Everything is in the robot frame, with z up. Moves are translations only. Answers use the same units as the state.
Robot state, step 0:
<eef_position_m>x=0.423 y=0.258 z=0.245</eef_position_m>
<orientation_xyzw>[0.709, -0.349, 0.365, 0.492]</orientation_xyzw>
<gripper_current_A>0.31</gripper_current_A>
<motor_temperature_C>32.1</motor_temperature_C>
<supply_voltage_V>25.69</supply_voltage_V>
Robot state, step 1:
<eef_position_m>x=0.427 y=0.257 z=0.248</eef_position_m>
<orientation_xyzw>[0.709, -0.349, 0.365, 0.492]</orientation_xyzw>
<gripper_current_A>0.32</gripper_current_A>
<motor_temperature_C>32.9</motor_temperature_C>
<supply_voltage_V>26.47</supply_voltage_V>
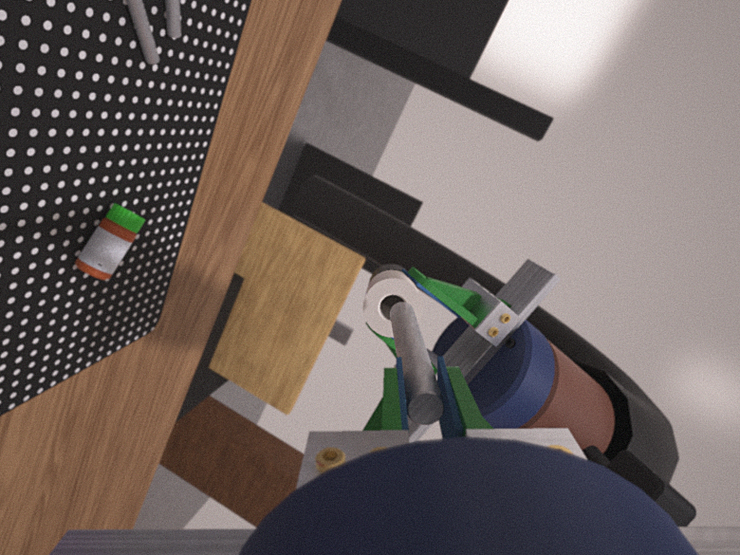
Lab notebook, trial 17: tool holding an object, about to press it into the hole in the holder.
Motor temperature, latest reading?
32.9 C

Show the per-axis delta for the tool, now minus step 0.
x=0.004 y=-0.001 z=0.003

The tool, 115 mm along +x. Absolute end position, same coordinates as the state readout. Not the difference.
x=0.542 y=0.257 z=0.248
